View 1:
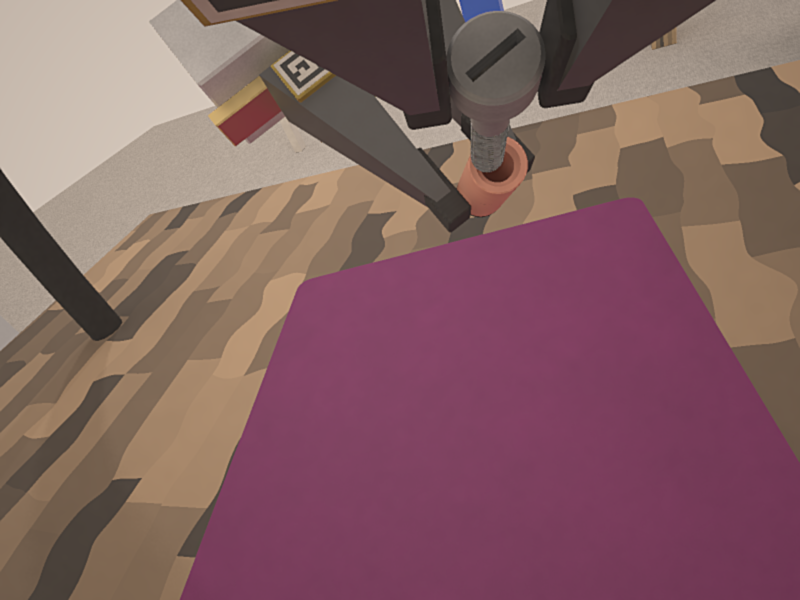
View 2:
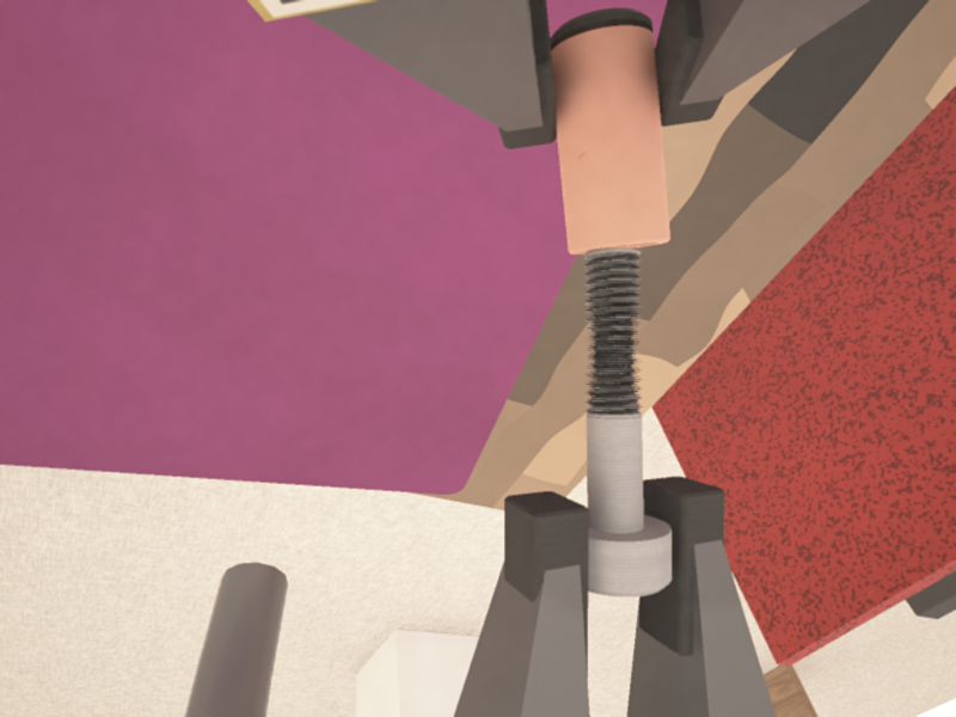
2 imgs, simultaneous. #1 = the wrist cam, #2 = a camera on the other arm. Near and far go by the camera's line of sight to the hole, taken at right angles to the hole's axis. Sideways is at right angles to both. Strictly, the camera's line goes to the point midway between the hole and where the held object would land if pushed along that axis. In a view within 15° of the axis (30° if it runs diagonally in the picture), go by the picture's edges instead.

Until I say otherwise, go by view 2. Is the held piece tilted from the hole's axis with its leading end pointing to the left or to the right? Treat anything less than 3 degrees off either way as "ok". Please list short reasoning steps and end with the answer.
Leading end at [612, 252]
50 mm back along its center line: [615, 534]
If it were straight, that would be at [637, 524]
The difference has a component of 22.2 px to the left
At about 5.67 px/mm, that's 22.2 / 5.67 = 3.9 mm
Its back end leans asin(3.9 / 50) = 4° that way, so its leading end points to the right
=> right
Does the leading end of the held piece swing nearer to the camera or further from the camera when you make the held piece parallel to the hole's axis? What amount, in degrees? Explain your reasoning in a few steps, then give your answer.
If it were straight, the held piece would be seen about 88° from end-on
It's seen about 81° from end-on
Its back end leans 88 - 81 = 7° nearer to the camera, so its leading end points further from the camera
=> 7 degrees nearer
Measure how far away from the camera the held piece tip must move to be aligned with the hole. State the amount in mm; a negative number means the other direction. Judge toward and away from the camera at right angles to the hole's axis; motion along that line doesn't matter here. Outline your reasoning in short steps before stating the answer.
View 2: leading end at [612, 252], hole at [618, 247]
View 1: leading end at [487, 156], hole at [498, 164]
Let g be the gap along the axis, d the offset away from view 2's camera, and s the offset to the right in view 2
s ≈ -1.2 mm
In view 2 it looks 0.6 mm out along the axis: 1.0 g + 0.04 d = 0.6
In view 1 it looks -4.0 mm across the axis (right is positive): 0.97 d + 0.25 s = -4.0
Solving: g = 0.8 mm, d = -3.8 mm
=> 3.8
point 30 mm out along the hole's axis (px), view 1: [521, 127]
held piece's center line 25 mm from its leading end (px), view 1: [489, 123]
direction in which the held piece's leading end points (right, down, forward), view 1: [0.14, 0.07, 0.99]
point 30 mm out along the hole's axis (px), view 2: [633, 409]
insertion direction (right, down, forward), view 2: [-0.12, -0.99, -0.10]
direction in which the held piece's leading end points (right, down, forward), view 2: [-0.01, -1.00, -0.01]
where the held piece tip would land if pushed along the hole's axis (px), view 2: [611, 247]
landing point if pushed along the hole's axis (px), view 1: [486, 157]
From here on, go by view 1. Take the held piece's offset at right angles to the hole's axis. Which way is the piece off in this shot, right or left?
It's off to the left.
